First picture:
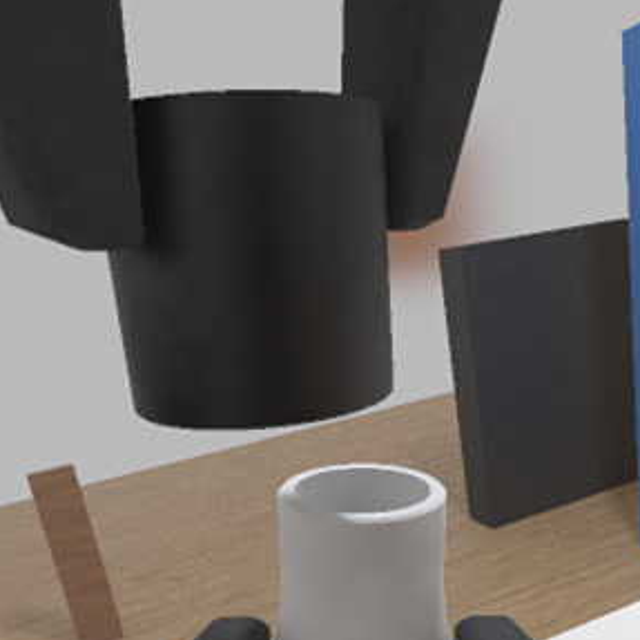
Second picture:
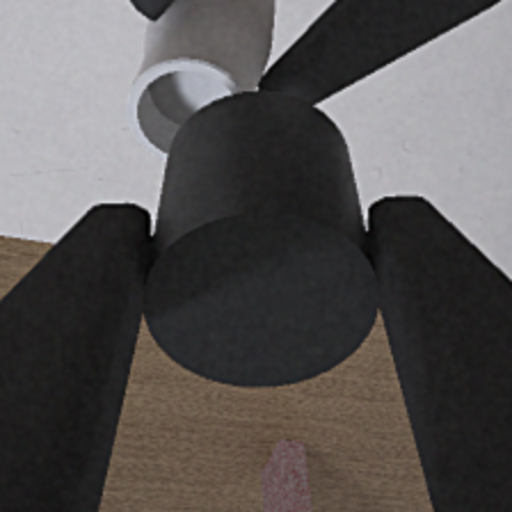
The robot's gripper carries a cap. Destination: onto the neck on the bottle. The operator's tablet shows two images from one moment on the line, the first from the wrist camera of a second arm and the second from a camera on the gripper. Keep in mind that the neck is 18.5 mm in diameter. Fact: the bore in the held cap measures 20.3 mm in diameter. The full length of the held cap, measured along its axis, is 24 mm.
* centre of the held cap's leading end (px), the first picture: [267, 395]
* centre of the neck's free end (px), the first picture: [362, 488]
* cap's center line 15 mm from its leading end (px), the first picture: [249, 229]
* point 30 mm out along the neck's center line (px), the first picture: [361, 193]
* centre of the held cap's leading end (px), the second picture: [259, 169]
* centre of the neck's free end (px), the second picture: [188, 116]
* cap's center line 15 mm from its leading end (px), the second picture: [260, 246]
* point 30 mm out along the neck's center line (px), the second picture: [150, 256]
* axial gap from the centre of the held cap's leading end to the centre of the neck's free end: 12 mm
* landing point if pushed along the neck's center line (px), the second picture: [262, 124]
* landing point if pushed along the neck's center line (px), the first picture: [272, 509]
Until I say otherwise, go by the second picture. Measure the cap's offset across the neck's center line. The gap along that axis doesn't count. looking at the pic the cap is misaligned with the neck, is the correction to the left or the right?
to the left
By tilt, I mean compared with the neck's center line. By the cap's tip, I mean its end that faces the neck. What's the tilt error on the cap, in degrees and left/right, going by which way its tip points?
4° left
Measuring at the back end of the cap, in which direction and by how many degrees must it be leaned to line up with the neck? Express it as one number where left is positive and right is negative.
+4°
